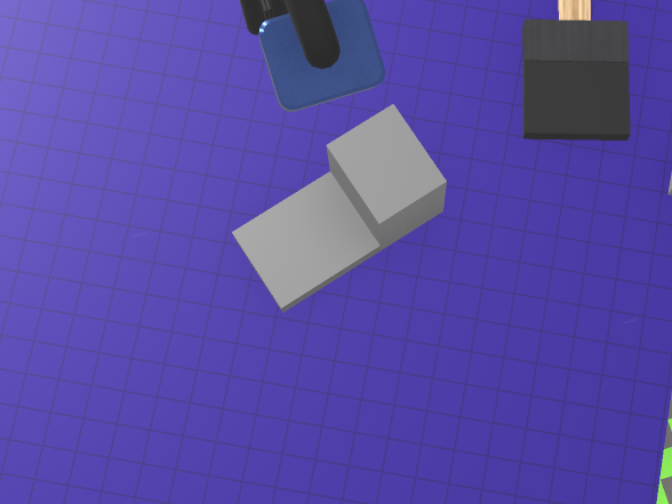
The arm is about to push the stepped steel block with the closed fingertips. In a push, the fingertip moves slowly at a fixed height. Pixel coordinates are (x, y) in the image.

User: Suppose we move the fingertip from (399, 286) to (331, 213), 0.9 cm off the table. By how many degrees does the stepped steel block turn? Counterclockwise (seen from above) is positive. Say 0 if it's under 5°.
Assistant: -24
